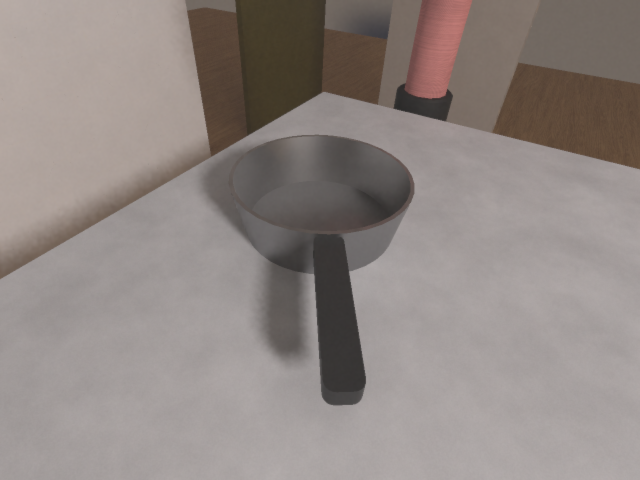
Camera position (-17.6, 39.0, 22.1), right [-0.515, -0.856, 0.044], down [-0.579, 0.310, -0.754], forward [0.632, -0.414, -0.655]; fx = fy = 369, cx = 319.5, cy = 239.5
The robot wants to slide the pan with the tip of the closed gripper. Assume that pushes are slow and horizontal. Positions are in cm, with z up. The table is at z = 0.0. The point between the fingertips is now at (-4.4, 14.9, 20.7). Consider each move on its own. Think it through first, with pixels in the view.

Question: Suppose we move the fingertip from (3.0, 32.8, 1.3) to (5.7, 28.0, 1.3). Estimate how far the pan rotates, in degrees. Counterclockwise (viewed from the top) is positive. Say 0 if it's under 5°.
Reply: Center of mass: (320, 211)
Path: (241, 263) to (279, 226)
Looking along the push, its line passes 2.3 cm left of the center of mass.
Pushing on the left turns it clockwise.
Answer: -6

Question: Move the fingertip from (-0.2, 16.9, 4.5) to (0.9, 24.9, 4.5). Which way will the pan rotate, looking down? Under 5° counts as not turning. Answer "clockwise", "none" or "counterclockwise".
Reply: Center of mass: (320, 211)
Path: (426, 197) to (341, 217)
Looking along the push, its line passes 4.6 cm left of the center of mass.
Pushing on the left turns it clockwise.
Answer: clockwise
